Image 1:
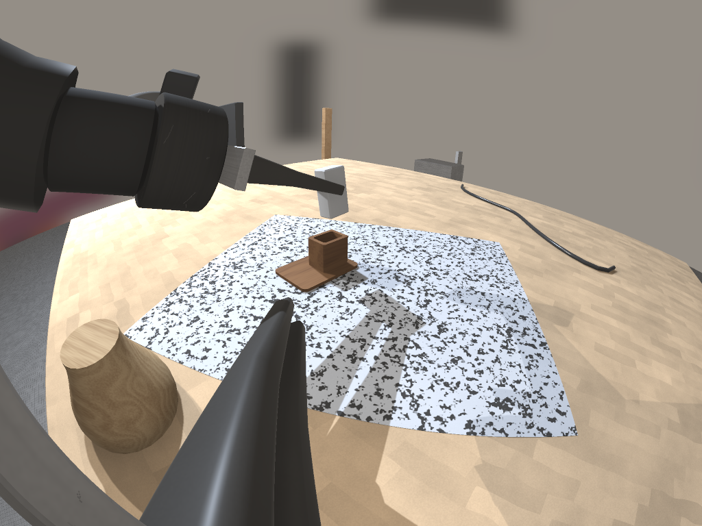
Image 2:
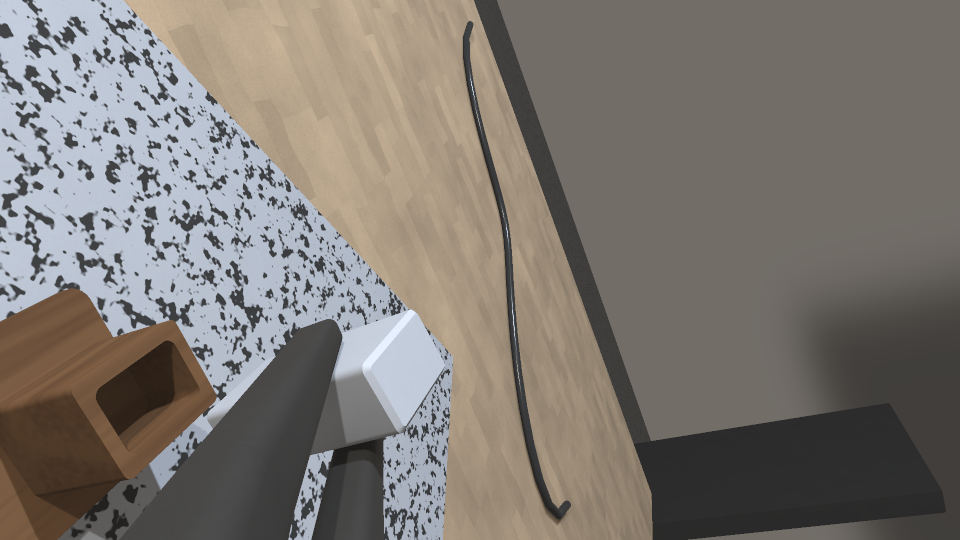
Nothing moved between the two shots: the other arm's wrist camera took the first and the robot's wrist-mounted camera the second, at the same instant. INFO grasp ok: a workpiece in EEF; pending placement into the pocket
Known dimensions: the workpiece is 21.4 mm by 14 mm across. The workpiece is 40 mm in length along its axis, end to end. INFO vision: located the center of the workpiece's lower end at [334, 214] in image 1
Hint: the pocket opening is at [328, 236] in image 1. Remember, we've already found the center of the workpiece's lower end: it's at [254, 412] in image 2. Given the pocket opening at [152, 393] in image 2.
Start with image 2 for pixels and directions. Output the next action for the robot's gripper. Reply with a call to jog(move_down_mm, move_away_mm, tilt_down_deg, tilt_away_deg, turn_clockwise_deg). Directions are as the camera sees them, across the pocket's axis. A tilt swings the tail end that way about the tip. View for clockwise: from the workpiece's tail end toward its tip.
jog(-8.7, -2.8, 3, 7, 0)
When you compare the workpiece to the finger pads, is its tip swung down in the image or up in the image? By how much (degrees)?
Down, 8 degrees
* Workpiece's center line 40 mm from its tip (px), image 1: [329, 167]
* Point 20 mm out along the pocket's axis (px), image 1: [328, 215]
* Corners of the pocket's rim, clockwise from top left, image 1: [312, 237], [331, 231], [343, 235], [324, 243]
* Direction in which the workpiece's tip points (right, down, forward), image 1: [0.09, 0.88, 0.46]
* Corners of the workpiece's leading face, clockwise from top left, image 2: [206, 417], [267, 363], [296, 408], [240, 467]
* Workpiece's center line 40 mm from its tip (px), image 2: [410, 366]
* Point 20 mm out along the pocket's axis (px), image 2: [224, 375]
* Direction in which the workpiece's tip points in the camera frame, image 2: [-0.84, 0.31, 0.44]
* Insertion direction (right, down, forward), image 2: [-0.90, 0.26, 0.34]
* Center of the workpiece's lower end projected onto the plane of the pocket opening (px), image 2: [170, 431]
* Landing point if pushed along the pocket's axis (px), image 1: [334, 240]
